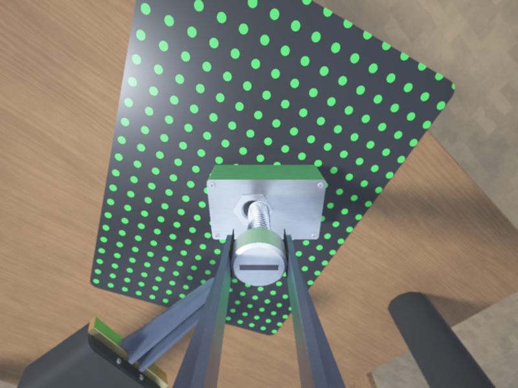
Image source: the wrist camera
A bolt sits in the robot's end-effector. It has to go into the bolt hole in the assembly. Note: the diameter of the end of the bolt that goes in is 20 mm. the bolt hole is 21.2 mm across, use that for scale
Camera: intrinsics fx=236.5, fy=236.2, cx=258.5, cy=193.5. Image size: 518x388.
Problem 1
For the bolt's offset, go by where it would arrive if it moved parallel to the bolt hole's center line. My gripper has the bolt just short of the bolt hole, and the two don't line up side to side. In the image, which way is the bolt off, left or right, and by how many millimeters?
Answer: Right, 6 mm
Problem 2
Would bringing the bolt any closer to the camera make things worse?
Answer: Yes
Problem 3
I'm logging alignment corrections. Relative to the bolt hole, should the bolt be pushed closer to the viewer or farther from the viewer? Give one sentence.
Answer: It should be pushed farther from the viewer.
